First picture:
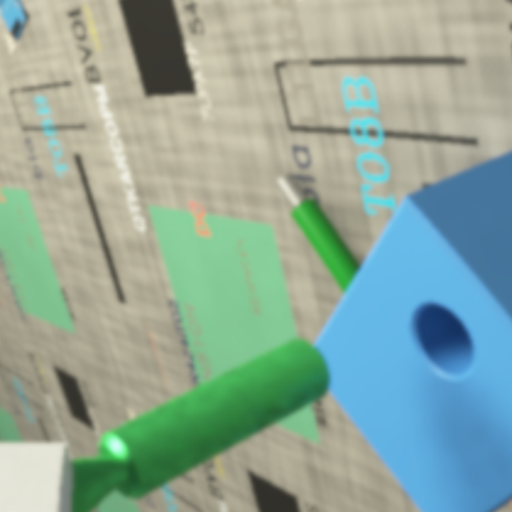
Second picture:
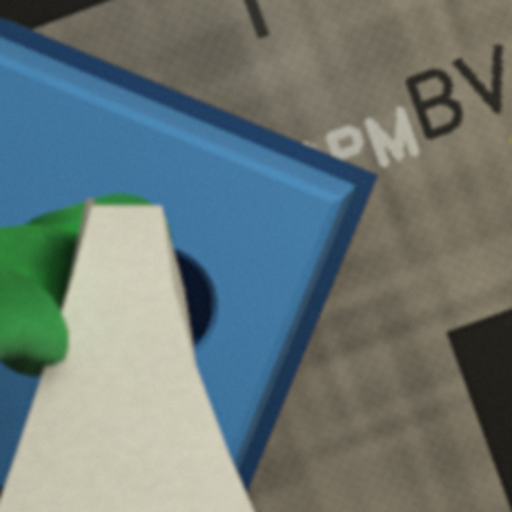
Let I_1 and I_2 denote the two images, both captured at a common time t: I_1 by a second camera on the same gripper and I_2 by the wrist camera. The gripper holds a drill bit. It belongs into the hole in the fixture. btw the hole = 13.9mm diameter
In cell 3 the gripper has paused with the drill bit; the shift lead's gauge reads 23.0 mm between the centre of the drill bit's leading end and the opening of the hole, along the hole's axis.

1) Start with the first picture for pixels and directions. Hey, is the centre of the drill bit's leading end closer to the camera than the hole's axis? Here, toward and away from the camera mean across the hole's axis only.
No
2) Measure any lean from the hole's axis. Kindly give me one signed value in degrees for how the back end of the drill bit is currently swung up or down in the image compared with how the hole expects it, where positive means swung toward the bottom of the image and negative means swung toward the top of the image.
-2°
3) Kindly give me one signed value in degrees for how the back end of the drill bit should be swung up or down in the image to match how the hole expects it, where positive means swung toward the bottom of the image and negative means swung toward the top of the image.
+2°
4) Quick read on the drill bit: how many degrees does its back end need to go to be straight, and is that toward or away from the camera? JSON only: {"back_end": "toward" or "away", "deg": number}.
{"back_end": "away", "deg": 3}
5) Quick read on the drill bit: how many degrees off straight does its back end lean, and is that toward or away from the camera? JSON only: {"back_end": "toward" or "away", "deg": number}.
{"back_end": "toward", "deg": 3}
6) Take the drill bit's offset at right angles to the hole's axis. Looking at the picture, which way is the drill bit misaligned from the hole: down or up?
Up
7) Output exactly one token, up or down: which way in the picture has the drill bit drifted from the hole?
up
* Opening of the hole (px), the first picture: (442, 341)
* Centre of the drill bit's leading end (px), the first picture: (312, 366)
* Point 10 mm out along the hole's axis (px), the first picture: (404, 364)
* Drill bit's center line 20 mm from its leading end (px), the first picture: (220, 414)
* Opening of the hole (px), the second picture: (157, 306)
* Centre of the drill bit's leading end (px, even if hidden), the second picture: (122, 242)
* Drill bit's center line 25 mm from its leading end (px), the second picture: (89, 261)
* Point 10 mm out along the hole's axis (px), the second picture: (143, 315)
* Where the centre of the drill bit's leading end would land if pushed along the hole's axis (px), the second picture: (156, 229)
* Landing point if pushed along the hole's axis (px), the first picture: (403, 314)
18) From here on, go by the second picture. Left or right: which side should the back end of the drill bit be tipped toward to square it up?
Left
